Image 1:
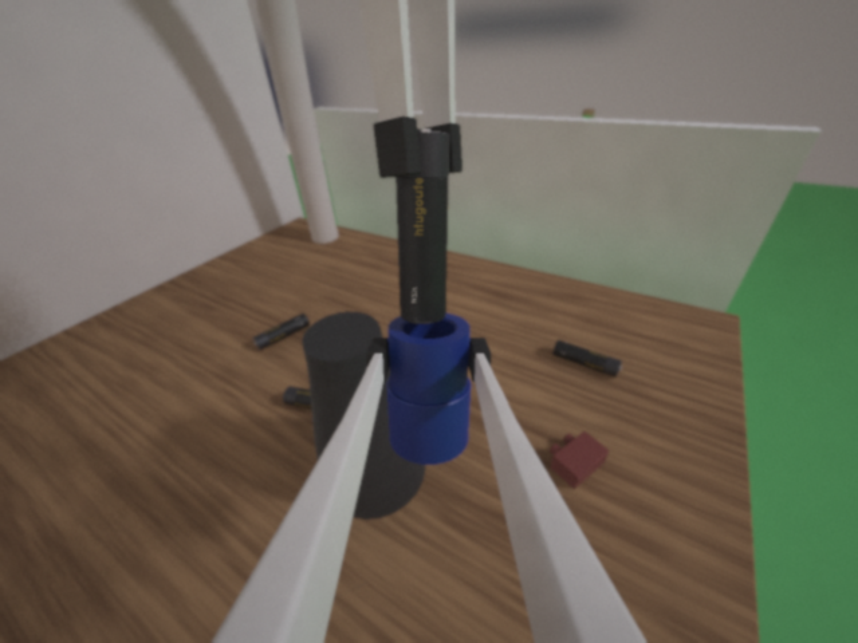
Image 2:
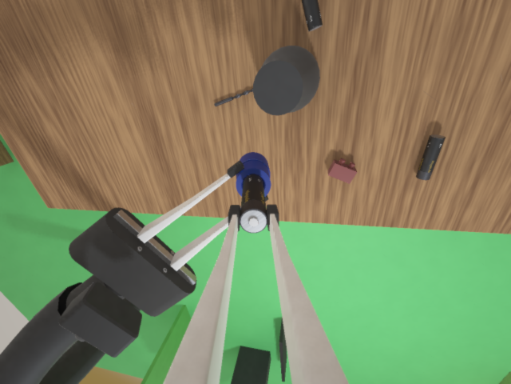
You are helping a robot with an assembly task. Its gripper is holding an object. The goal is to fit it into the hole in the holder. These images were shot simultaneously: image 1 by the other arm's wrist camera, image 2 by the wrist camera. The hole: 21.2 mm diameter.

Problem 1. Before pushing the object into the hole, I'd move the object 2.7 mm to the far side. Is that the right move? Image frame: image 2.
Yes. It's already straight, so go ahead.
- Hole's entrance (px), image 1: (428, 326)
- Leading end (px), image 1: (423, 315)
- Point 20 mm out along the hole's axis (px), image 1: (429, 278)
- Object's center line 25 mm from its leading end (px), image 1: (422, 253)
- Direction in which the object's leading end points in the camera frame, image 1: [0.00, 0.92, 0.39]
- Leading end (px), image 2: (253, 184)
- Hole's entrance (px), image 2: (253, 185)
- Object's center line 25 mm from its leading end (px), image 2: (253, 195)
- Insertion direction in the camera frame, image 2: [-0.01, -0.40, 0.91]
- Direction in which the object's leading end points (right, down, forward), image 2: [-0.01, -0.40, 0.91]
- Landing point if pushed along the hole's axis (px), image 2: (253, 182)
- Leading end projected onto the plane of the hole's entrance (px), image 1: (423, 324)
